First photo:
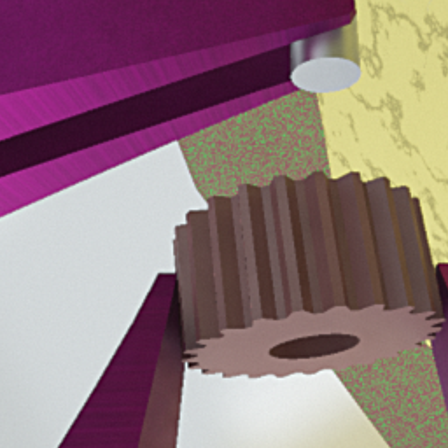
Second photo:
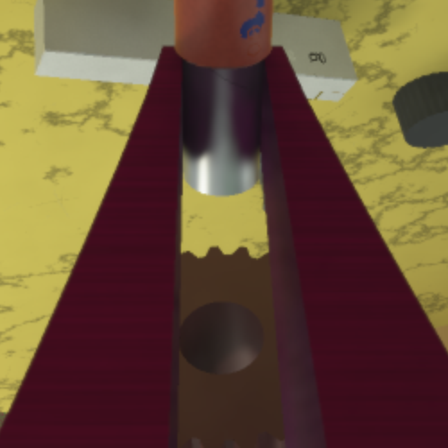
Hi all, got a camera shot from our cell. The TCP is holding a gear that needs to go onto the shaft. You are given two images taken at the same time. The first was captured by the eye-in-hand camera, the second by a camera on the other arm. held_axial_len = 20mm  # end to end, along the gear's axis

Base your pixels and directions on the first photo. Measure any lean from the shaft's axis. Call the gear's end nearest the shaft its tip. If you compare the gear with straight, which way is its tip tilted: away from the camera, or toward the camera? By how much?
Away from the camera, 5 degrees

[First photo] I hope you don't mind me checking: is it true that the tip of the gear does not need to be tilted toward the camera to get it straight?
No

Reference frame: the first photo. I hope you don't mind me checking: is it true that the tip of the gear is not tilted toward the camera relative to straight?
Yes

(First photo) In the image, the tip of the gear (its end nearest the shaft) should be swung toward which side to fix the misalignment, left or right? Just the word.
right

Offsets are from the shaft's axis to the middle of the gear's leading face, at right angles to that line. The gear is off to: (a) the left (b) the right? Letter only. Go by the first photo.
a

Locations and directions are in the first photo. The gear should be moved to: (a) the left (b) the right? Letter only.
b
